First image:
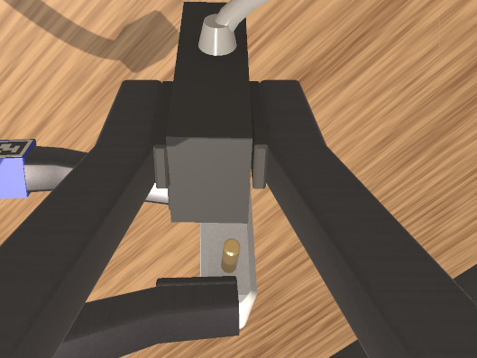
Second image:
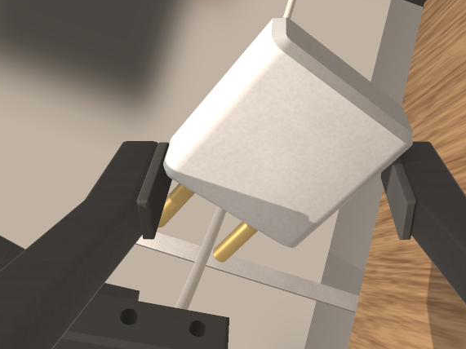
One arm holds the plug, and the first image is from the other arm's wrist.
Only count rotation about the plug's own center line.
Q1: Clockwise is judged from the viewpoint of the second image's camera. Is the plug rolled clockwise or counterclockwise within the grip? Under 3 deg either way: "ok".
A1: ok
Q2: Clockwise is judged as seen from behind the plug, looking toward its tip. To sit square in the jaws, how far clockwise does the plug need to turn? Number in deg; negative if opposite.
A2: -1
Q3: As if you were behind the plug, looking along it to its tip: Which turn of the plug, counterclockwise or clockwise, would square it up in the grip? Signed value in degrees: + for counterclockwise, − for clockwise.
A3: +1
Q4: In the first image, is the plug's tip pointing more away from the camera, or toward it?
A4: toward
